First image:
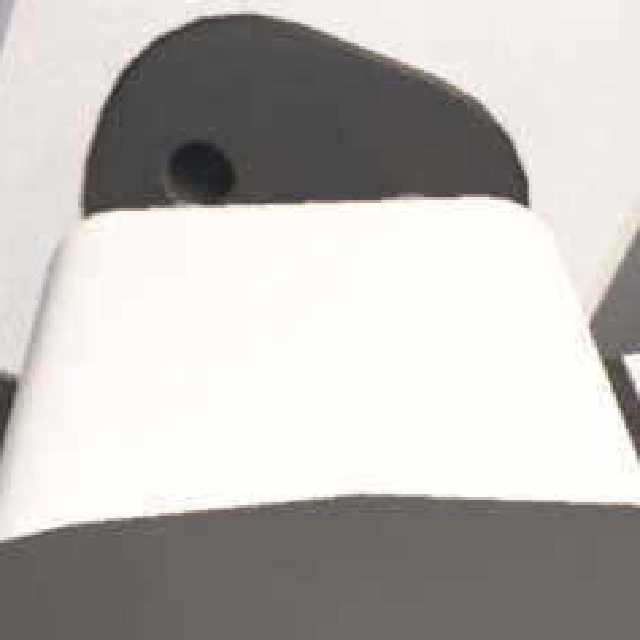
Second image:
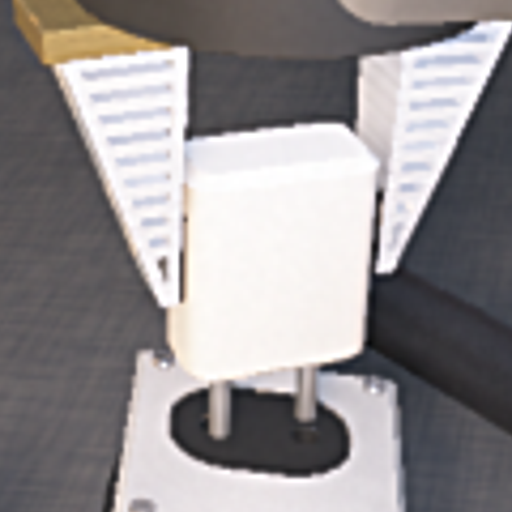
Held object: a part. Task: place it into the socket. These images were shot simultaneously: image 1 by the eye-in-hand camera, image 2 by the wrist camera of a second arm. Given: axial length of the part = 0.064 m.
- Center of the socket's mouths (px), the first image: x=302, y=215
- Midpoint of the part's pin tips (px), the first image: x=297, y=219
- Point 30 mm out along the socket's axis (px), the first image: x=273, y=375
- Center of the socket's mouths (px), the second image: x=260, y=429
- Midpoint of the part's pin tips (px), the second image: x=262, y=424
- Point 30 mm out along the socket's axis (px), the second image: x=280, y=307
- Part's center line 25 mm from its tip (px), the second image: x=267, y=322
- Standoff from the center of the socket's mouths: 1.2 mm
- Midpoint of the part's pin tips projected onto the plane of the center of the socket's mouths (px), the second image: x=262, y=429
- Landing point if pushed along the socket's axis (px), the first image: x=298, y=214
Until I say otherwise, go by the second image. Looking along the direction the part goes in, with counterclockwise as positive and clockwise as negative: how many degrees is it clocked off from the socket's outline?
22°
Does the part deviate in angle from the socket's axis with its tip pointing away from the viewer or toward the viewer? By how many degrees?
0°
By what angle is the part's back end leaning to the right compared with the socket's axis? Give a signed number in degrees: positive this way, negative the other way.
-6
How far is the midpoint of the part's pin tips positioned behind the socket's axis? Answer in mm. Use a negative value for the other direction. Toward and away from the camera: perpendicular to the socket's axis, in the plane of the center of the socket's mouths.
0.0
